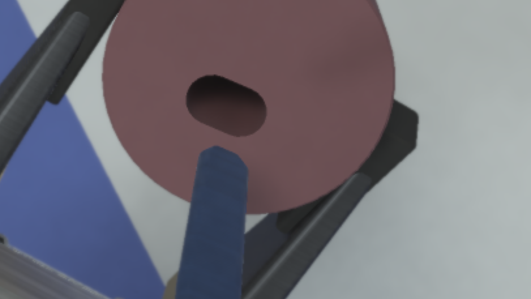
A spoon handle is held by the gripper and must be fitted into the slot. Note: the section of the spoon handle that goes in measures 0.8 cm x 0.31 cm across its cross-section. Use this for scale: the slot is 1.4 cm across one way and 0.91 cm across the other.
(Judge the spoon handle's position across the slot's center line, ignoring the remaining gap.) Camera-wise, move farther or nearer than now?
Nearer
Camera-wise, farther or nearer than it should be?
Farther
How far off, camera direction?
1.7 mm too far from the camera.
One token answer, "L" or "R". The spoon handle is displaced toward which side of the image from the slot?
R
